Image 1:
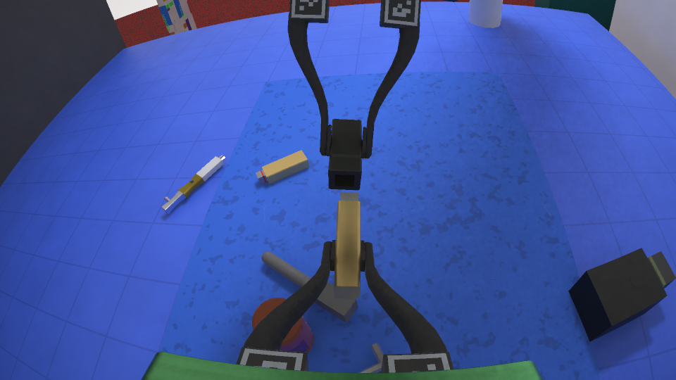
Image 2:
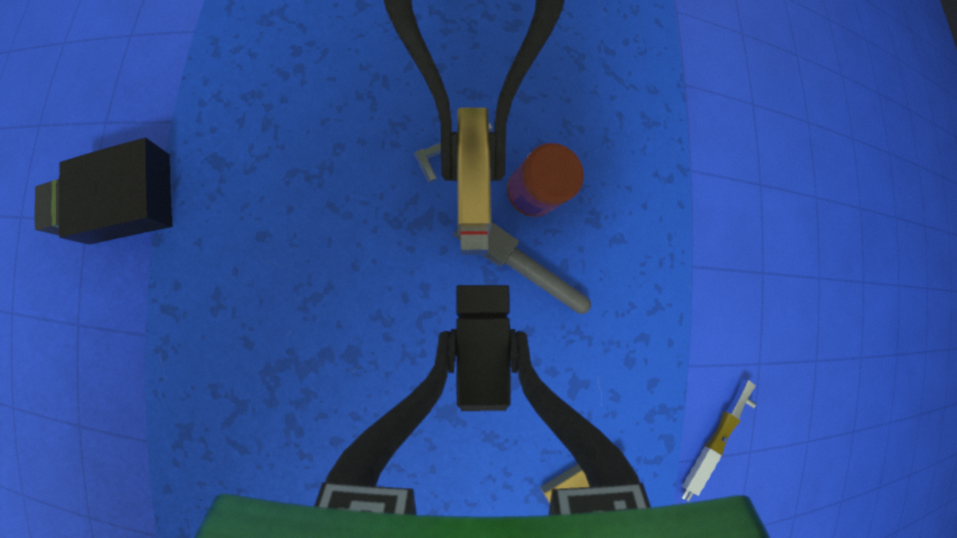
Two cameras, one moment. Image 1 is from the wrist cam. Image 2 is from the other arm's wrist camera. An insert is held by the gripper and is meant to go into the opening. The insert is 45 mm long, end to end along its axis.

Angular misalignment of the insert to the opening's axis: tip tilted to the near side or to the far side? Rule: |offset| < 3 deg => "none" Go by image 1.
none
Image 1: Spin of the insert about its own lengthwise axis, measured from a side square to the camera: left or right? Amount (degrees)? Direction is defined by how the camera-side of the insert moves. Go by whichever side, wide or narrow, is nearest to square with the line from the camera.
0 deg
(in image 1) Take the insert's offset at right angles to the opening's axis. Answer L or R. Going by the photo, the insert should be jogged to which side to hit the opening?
L
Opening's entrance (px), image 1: (344, 180)
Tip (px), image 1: (349, 197)
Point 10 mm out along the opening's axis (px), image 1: (343, 198)
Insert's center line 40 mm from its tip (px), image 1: (347, 281)
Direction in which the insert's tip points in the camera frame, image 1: [0.03, -0.81, 0.59]
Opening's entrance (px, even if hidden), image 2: (482, 288)
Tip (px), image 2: (474, 252)
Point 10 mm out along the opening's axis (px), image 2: (482, 255)
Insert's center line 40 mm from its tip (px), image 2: (472, 131)
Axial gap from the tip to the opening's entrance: 10.6 mm
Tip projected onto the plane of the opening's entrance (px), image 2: (474, 287)
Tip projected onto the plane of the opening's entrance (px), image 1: (349, 178)
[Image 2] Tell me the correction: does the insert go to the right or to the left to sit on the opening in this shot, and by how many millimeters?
To the right, 2.3 millimeters
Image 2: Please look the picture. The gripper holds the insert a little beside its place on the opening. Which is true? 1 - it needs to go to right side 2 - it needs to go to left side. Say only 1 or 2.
1
